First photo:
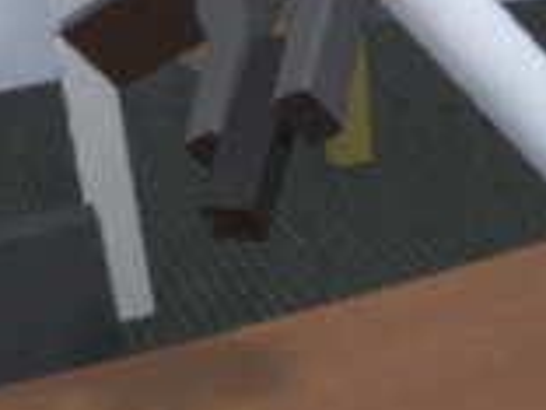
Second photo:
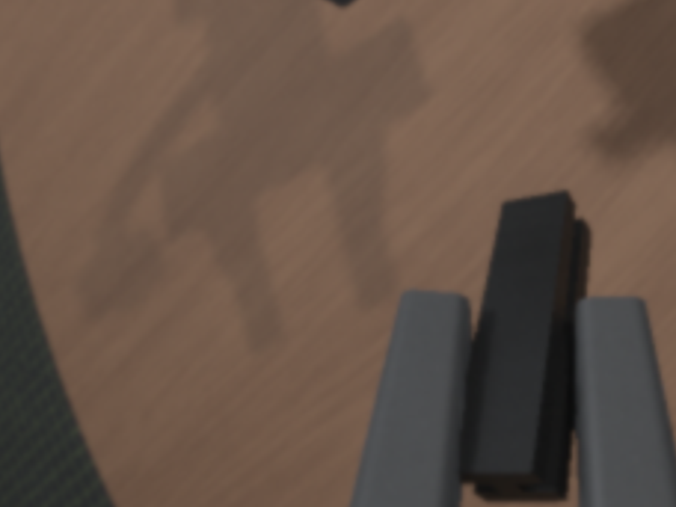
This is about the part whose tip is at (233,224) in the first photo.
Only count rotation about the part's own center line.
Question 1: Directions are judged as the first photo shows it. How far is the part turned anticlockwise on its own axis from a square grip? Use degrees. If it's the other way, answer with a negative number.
-25
